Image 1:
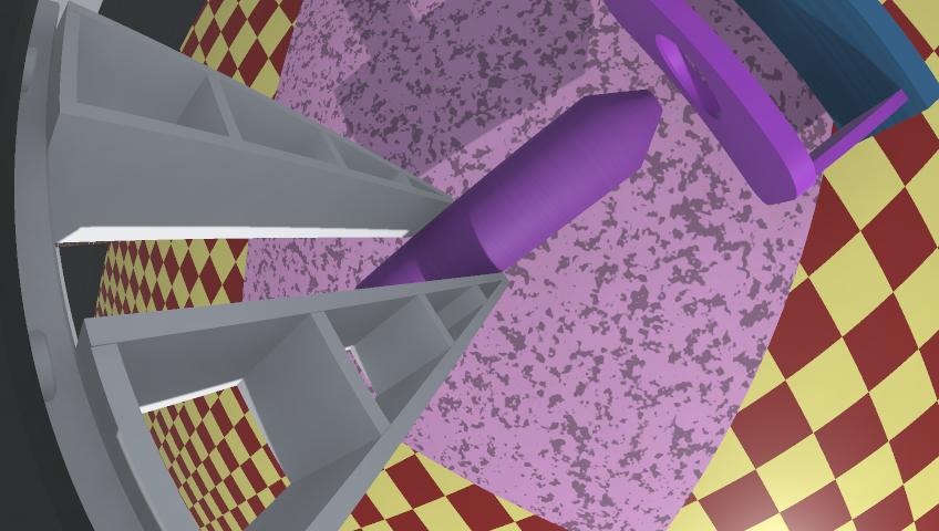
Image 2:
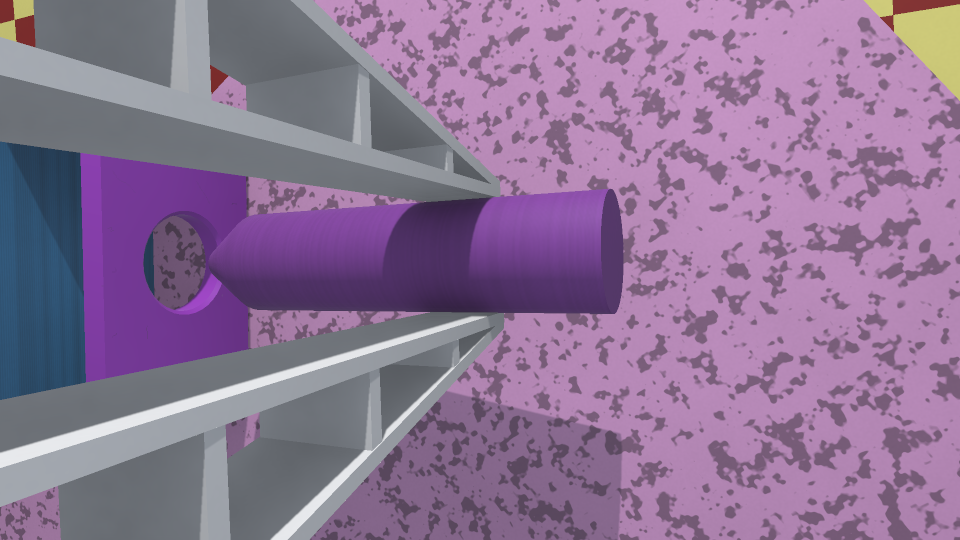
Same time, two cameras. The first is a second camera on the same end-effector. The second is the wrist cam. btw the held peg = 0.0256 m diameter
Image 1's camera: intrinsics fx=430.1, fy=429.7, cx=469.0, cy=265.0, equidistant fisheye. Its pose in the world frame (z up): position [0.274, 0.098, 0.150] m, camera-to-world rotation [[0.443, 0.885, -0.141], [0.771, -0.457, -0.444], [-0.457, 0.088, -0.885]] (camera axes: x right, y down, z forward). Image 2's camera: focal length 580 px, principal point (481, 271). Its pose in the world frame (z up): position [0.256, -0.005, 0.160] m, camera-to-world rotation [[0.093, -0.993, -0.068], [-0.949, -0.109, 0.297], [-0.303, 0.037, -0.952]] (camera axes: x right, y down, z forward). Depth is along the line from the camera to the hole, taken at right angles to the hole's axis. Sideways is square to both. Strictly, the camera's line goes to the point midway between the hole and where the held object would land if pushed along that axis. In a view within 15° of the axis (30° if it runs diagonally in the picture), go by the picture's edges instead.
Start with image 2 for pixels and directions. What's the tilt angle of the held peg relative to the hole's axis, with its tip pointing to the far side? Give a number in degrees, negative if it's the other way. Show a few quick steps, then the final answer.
Tip at (220, 263)
50 mm back along its center line: (373, 258)
If it were straight, that would be at (382, 265)
The difference has a component of 8.9 px to the near side
At about 1.91 px/mm, that's 8.9 / 1.91 = 4.7 mm
Its back end leans asin(4.7 / 50) = 5° that way, so its tip points to the far side
Final answer: 5
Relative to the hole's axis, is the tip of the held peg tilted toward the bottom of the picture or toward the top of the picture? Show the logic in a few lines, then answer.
Tip at (220, 263)
50 mm back along its center line: (373, 258)
If it were straight, that would be at (382, 265)
The difference has a component of 6.7 px toward the top of the picture
At about 4.05 px/mm, that's 6.7 / 4.05 = 1.7 mm
Its back end leans asin(1.7 / 50) = 2° that way, so its tip points toward the bottom of the picture
Final answer: Down
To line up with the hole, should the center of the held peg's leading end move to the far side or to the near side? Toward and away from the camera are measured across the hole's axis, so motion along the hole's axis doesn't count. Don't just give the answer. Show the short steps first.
Image 2: tip at (220, 263), hole at (187, 262)
Image 1: tip at (653, 100), hole at (688, 77)
Let g be the gap along the axis, d the offset away from image 2's camera, and s the offset downward in image 2
s ≈ 0.1 mm
In image 2 it looks 8.0 mm out along the axis: 0.71 g + 0.7 d = 8.0
In image 1 it looks 12.2 mm out along the axis: 0.97 g + 0.22 d + 0.05 s = 12.2
Solving: g = 13.0 mm, d = -1.7 mm
Final answer: Far side
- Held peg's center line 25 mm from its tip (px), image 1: (586, 152)
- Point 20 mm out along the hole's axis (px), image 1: (635, 116)
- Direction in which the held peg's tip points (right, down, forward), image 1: [0.75, -0.57, -0.34]
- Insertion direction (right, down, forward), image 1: [0.73, -0.54, -0.43]
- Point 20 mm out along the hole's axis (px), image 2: (245, 263)
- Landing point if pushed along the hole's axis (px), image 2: (182, 263)
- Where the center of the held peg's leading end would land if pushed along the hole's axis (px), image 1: (688, 74)
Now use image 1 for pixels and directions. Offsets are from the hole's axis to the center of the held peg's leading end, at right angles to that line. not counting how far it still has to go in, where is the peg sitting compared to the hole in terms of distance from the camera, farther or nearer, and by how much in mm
nearer, 1.7 mm
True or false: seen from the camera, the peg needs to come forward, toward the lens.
False
